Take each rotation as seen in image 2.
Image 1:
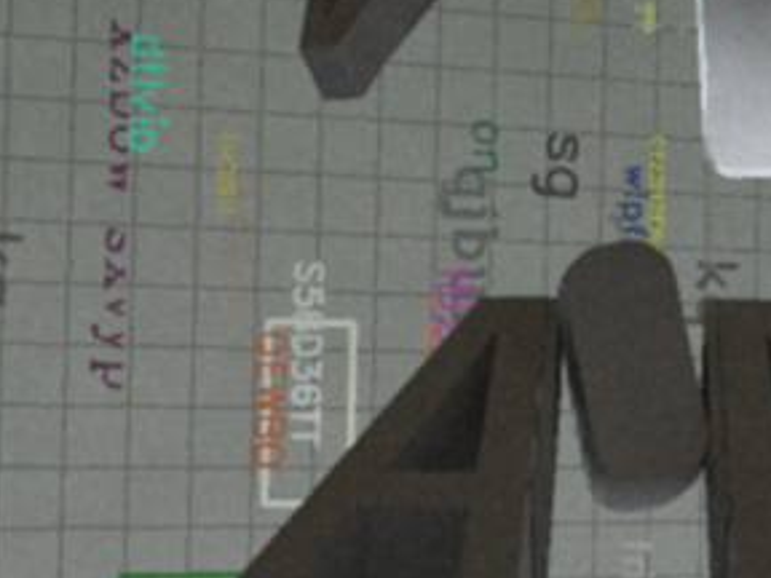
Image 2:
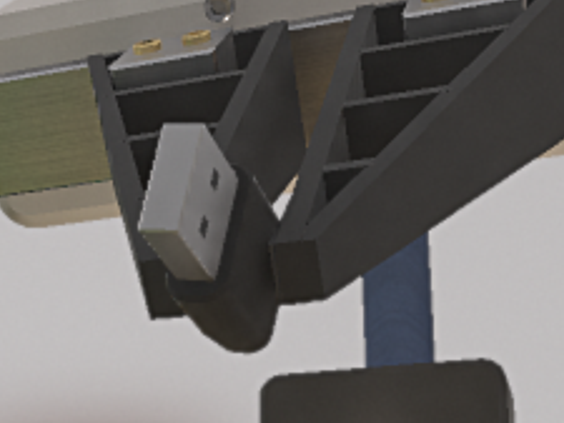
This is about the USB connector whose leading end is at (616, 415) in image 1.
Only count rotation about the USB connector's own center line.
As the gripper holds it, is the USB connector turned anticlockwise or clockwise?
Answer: clockwise

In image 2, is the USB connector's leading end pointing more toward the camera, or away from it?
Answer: toward
